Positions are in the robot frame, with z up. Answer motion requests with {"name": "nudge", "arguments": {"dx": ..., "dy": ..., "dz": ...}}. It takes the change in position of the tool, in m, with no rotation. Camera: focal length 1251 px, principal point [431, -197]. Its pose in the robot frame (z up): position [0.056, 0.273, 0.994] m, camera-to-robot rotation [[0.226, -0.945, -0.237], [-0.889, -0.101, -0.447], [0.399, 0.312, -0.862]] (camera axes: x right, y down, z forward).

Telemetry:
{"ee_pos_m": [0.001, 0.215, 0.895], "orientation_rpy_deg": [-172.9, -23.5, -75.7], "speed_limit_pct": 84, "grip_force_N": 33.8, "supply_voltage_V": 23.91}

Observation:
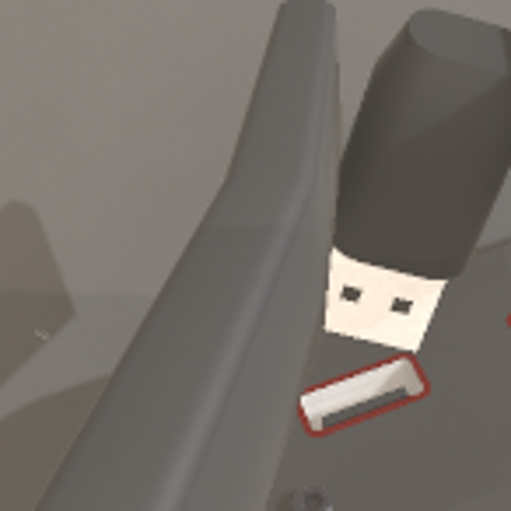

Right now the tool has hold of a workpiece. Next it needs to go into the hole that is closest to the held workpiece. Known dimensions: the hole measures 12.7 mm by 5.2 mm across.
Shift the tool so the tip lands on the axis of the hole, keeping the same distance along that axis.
{"name": "nudge", "arguments": {"dx": 0.000, "dy": 0.000, "dz": -0.002}}
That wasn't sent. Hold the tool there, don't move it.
{"name": "nudge", "arguments": {"dx": 0.000, "dy": 0.000, "dz": 0.000}}
